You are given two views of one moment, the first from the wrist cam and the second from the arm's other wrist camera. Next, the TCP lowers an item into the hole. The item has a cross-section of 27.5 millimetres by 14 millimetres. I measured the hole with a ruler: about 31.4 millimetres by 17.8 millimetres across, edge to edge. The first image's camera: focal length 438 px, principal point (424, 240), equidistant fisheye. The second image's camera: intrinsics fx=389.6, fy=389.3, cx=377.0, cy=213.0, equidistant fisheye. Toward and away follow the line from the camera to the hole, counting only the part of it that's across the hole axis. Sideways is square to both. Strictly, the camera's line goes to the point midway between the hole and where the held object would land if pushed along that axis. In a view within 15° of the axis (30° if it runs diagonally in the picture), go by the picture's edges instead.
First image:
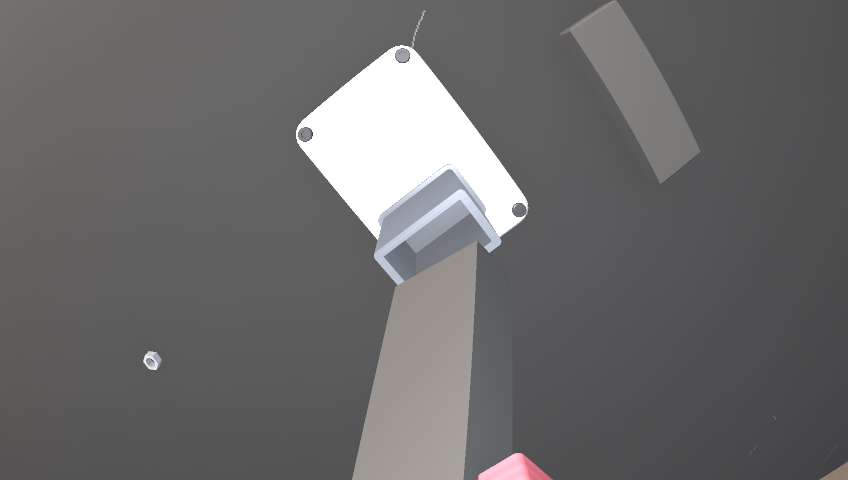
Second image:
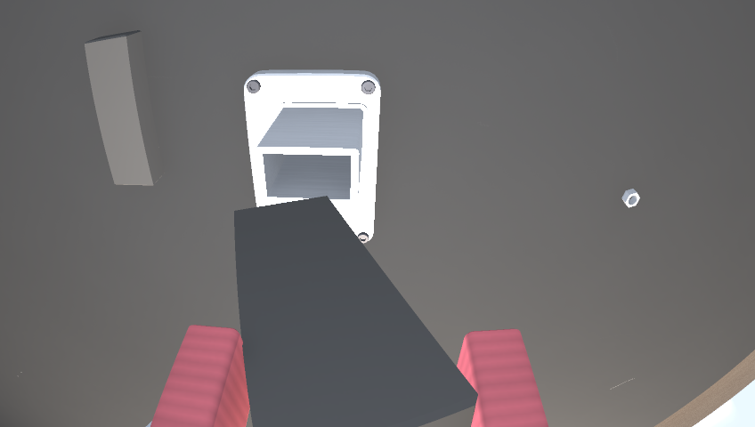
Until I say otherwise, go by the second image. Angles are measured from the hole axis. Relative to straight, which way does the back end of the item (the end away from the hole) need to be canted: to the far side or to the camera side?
Far side

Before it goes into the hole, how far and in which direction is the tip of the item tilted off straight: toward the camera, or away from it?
18° away from the camera

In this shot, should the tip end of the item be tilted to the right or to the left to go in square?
It should be tilted to the right.

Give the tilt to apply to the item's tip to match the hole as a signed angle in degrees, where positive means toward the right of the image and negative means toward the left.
+14°

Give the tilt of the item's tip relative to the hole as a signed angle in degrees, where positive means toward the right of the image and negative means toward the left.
-14°

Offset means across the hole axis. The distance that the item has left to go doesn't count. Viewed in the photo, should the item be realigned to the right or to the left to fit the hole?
Right

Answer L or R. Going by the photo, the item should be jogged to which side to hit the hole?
R

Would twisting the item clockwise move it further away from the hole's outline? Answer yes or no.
No

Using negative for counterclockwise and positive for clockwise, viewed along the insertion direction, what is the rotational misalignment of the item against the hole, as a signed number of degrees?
-3°

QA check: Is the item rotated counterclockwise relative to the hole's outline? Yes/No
Yes
